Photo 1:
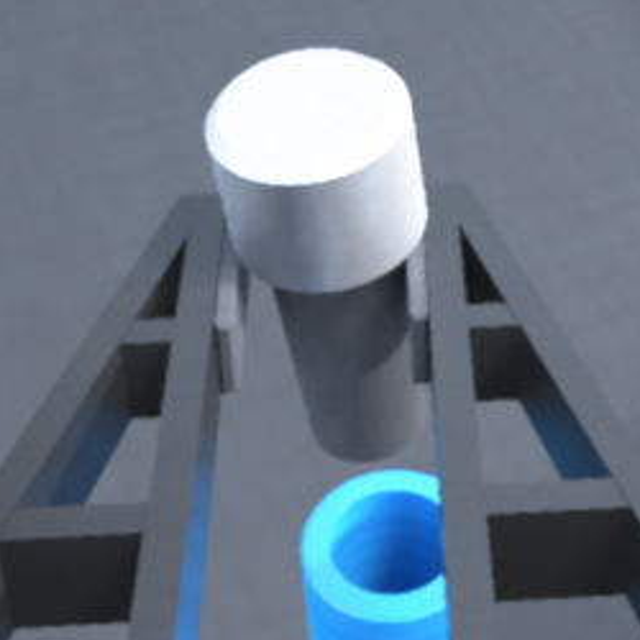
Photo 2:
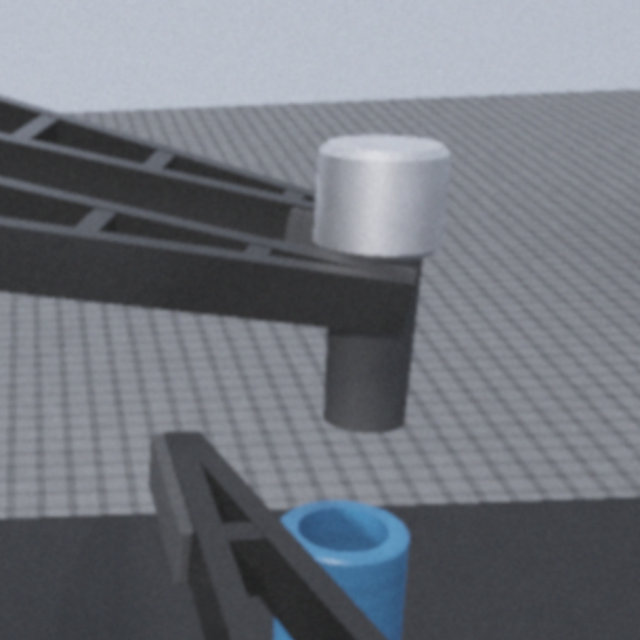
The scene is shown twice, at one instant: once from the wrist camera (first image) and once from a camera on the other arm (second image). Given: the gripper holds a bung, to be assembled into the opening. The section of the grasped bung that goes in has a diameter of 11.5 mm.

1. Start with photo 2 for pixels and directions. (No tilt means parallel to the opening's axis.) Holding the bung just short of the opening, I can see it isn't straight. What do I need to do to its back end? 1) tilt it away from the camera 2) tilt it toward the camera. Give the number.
2
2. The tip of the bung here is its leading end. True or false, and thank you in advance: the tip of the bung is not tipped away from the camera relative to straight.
True
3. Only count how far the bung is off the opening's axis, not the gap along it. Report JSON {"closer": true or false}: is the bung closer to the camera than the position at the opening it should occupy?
{"closer": false}
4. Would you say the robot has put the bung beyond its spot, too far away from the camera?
Yes
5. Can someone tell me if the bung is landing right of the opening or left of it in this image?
It's landing right of it.
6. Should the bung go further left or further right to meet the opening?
left
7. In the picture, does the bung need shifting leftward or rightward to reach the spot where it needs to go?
It needs shifting leftward.
